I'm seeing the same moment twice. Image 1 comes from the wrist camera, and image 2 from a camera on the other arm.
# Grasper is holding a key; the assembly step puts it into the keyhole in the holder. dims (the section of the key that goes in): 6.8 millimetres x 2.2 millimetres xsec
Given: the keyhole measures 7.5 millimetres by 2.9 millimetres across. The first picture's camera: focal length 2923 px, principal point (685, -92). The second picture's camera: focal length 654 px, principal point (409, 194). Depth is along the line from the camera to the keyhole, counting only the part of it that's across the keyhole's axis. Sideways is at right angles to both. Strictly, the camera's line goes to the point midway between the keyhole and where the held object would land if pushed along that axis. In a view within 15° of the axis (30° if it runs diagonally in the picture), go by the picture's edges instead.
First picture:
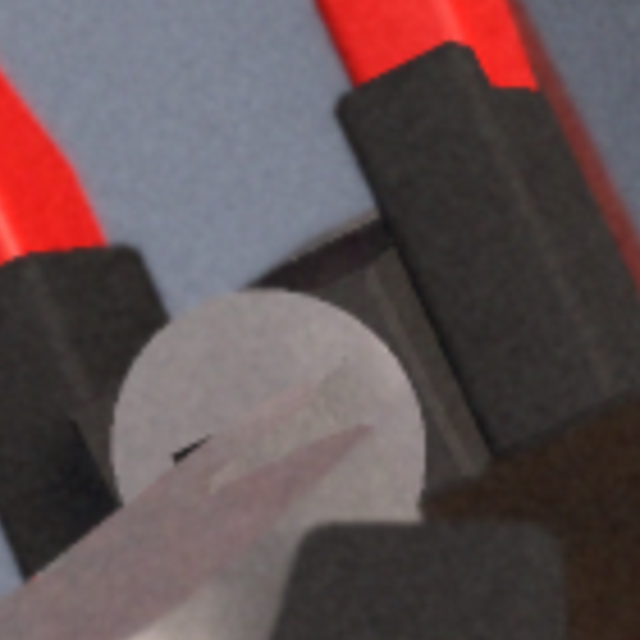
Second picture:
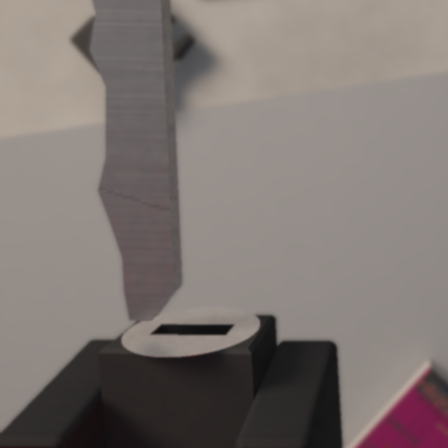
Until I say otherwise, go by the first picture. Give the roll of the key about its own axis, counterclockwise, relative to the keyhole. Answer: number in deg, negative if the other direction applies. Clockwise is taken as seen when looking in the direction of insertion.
1
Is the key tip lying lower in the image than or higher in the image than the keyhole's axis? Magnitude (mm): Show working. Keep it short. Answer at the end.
Tip at (340, 391), keyhole at (268, 448)
Gap along the axis ≈ 1.7 mm
Pushed straight in, it lands at (349, 381)
Its miss has a component of 68.0 px up in the image
Scale that way ≈ 24.86 px/mm
Offset = 68.0 / 24.86 = 2.7 mm
So: higher, 2.7 mm
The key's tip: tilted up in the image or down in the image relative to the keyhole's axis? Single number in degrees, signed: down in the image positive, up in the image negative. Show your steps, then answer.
Tip at (340, 391)
30 mm back along its center line: (85, 612)
If it were straight, that would be at (122, 611)
The difference has a component of 2.4 px down in the image
At about 34.03 px/mm, that's 2.4 / 34.03 = 0.1 mm
Its rear end leans asin(0.1 / 30) = 0° that way
So: 0
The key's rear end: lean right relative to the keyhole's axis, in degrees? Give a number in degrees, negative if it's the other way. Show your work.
Tip at (340, 391)
30 mm back along its center line: (85, 612)
If it were straight, that would be at (122, 611)
The difference has a component of 37.9 px left
At about 33.7 px/mm, that's 37.9 / 33.7 = 1.1 mm
Its rear end leans asin(1.1 / 30) = 2° that way, so its tip points right
So: -2
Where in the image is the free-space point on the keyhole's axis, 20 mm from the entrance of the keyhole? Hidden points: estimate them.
(125, 588)
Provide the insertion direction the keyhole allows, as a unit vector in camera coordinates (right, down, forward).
[0.09, -0.05, 0.99]
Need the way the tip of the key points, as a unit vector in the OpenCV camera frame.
[0.13, -0.05, 0.99]
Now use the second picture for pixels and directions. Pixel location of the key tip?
(144, 316)
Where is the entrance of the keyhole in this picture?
(192, 330)
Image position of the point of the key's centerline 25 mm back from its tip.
(130, 48)
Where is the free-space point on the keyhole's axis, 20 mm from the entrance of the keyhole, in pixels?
(178, 123)
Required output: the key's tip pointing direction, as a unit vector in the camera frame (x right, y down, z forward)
[-0.02, 0.98, 0.18]
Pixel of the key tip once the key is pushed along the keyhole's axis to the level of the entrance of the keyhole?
(146, 333)
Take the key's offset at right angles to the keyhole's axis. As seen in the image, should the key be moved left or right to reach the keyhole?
Right
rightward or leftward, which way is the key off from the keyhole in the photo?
leftward
